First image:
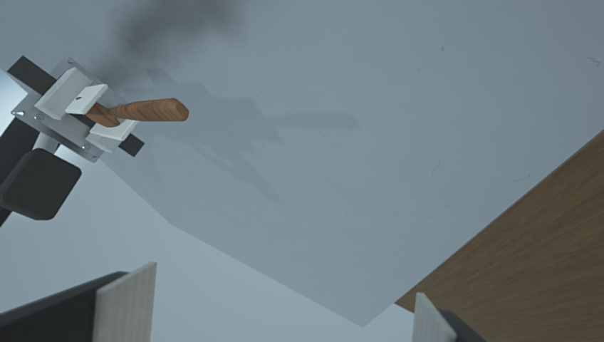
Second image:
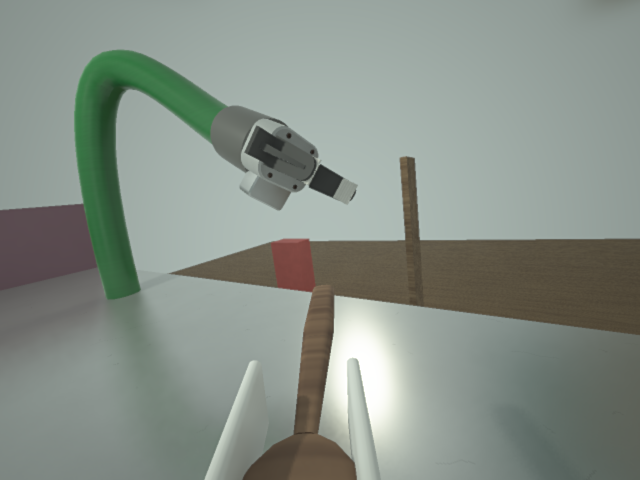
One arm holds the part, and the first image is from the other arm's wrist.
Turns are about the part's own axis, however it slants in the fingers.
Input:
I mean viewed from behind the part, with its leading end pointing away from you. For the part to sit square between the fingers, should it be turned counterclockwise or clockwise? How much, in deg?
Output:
Clockwise, 4°

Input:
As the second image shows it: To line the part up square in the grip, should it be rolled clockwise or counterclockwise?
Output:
Clockwise

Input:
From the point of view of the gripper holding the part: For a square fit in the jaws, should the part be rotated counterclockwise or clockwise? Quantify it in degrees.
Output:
Clockwise, 4°
